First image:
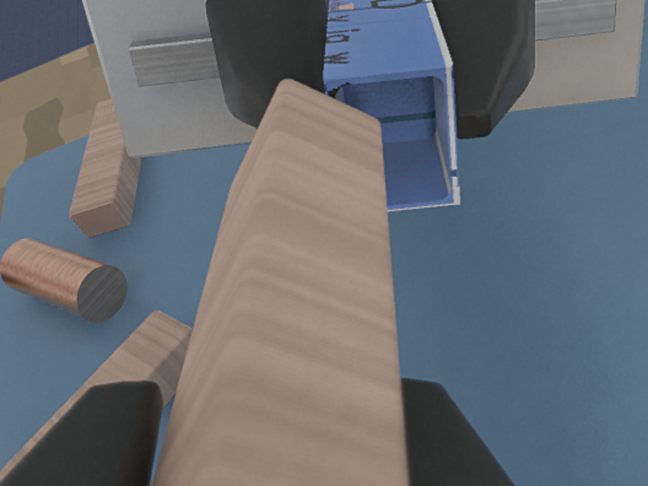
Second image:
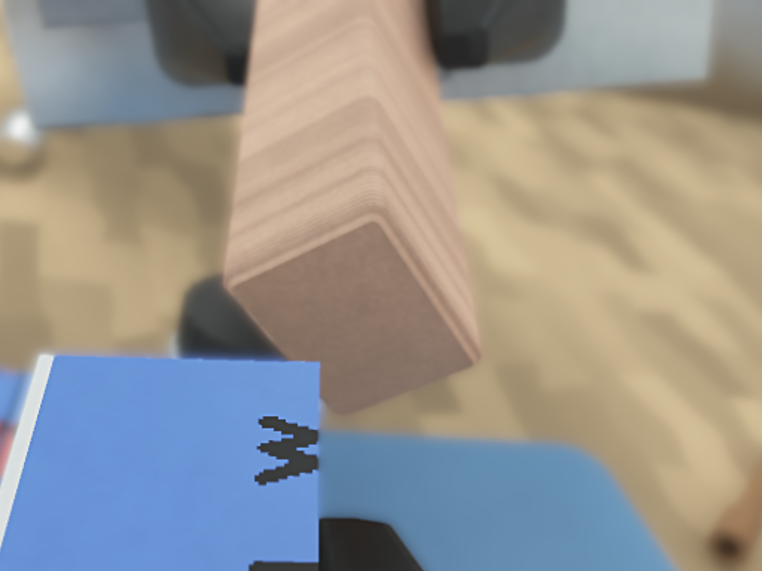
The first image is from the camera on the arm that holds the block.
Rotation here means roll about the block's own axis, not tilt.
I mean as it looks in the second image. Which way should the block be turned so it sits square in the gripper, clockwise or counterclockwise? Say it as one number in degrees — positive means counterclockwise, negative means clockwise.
-26
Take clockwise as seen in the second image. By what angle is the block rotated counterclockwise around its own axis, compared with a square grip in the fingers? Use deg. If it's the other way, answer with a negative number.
26
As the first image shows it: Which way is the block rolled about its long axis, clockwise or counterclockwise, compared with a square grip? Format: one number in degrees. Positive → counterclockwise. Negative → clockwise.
-26
